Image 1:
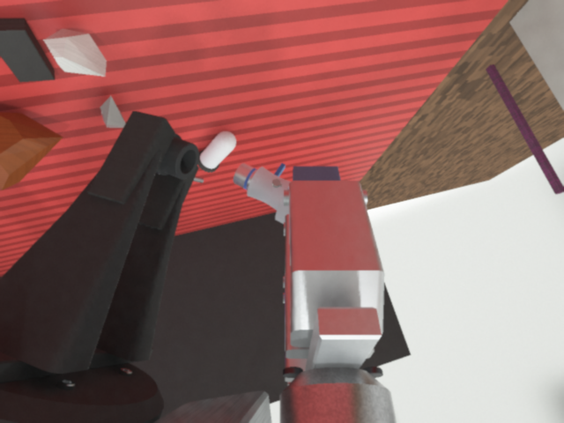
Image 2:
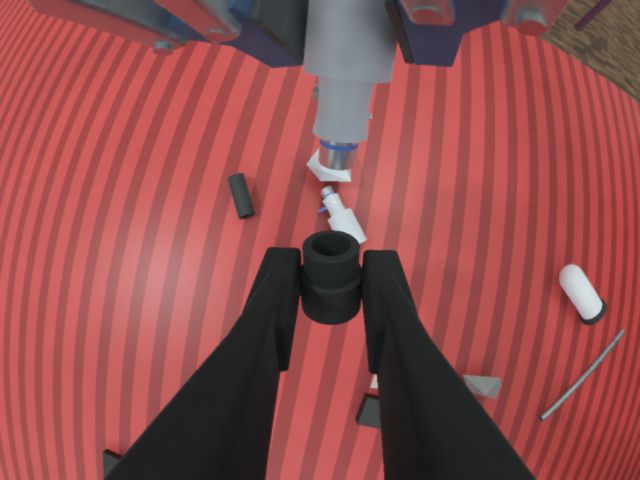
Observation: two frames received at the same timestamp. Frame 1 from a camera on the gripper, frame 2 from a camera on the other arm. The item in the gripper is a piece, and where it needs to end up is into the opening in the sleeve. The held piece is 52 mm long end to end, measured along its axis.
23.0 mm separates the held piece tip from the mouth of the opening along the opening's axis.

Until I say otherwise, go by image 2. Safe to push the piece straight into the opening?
No. Swing the piece's rear end 6.2 degrees to the left and 4.1 degrees away from the viewer, pivoting on its tip. Shift the piece 1.6 mm to the left and 4.2 mm toward the viewer. Then push it straight in.
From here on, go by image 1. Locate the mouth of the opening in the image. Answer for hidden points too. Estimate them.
(188, 161)
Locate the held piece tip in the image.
(239, 173)
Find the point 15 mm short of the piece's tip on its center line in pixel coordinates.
(269, 188)
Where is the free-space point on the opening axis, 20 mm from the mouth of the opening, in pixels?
(227, 177)
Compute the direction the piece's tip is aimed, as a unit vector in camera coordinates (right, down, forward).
[-0.87, -0.46, 0.16]
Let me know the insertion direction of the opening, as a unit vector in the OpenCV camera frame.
[-0.90, -0.36, 0.24]
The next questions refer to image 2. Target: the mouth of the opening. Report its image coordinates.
(331, 244)
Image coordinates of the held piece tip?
(336, 162)
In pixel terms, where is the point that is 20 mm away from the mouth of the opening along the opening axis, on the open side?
(330, 179)
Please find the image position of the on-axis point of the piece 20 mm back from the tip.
(345, 88)
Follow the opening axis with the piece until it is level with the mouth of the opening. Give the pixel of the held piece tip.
(336, 236)
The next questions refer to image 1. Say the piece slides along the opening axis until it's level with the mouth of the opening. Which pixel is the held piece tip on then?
(194, 155)
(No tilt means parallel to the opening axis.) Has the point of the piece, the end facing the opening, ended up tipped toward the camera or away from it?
Toward the camera
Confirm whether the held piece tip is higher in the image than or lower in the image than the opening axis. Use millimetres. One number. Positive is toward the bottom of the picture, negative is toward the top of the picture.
-3.5
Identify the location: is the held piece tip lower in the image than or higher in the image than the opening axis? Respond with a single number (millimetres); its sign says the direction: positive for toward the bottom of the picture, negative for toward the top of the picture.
-3.5
